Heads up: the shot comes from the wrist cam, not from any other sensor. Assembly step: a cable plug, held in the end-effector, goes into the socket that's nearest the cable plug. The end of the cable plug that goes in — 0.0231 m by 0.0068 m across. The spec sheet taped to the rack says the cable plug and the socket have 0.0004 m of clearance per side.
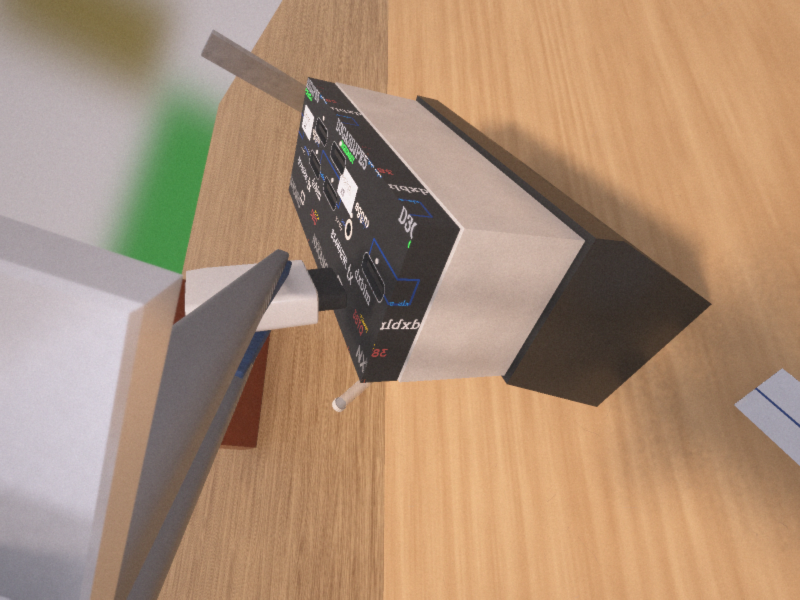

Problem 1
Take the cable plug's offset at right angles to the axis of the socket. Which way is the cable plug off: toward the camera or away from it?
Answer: Away from the camera, 2 mm.
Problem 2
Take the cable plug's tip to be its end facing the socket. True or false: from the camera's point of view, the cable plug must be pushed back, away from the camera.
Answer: False
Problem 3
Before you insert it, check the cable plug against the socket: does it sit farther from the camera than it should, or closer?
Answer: Farther
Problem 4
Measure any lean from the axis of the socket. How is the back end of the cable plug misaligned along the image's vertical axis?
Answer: Tilted down
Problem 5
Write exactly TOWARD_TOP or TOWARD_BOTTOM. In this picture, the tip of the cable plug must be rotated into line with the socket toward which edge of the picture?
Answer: TOWARD_BOTTOM
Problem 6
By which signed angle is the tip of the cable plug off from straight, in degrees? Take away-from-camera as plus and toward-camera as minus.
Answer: -5.5°
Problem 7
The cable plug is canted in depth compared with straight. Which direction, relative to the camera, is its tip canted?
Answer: Toward the camera
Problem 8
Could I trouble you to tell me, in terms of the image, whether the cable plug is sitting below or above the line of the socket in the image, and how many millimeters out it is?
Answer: Below, 4 mm
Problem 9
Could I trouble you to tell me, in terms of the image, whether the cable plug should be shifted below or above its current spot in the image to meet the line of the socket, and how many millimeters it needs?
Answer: Above, 4 mm
